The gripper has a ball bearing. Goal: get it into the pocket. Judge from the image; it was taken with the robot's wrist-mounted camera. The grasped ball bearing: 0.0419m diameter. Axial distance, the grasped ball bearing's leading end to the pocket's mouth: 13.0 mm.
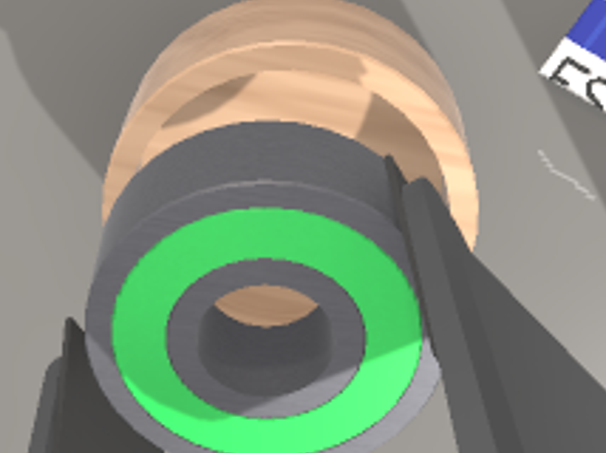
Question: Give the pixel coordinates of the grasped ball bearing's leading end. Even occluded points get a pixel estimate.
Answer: [266, 274]

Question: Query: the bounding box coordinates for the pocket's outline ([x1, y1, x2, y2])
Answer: [128, 70, 449, 358]

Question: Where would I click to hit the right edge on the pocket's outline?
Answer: [448, 237]

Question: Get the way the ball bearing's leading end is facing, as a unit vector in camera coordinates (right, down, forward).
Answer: [0.07, -0.59, 0.80]

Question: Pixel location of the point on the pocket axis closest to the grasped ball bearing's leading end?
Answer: [282, 271]

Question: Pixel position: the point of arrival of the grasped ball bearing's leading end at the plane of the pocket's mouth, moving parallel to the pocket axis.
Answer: [271, 227]

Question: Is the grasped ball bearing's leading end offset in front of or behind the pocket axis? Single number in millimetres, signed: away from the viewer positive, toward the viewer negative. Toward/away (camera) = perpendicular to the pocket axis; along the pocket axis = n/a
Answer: 1

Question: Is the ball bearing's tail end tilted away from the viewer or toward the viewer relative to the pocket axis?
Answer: Away

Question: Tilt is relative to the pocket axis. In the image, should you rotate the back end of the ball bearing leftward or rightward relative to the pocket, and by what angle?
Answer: Leftward, 2.5°
